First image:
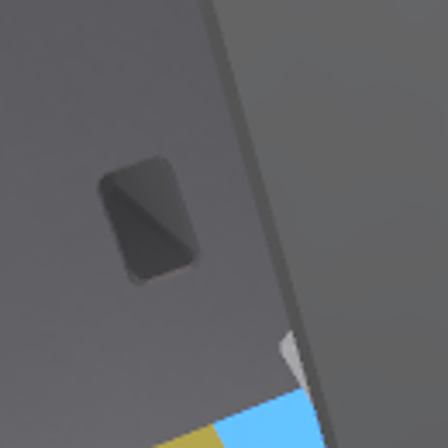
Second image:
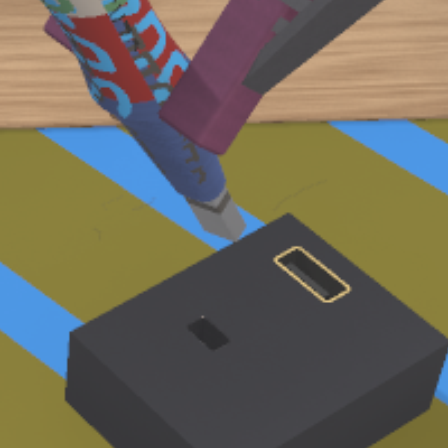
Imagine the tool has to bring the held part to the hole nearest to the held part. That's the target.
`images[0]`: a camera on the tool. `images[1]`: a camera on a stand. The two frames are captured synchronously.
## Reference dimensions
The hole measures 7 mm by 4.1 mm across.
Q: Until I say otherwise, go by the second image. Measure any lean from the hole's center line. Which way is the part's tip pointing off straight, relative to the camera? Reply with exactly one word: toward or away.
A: away
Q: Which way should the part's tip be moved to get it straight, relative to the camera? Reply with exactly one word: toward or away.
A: toward
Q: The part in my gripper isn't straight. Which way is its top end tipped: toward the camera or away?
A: Toward the camera.
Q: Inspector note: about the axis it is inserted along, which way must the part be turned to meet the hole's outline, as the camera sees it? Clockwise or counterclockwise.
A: clockwise
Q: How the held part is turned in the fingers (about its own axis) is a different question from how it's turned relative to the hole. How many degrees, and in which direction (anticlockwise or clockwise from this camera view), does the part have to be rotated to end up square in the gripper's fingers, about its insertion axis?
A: 16°, clockwise
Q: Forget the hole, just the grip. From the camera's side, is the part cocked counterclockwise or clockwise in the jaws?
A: counterclockwise
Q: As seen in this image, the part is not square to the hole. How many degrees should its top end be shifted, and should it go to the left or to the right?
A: 21 degrees, to the right
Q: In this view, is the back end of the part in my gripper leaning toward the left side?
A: Yes
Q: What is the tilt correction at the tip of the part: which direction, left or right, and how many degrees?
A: Left, 21°
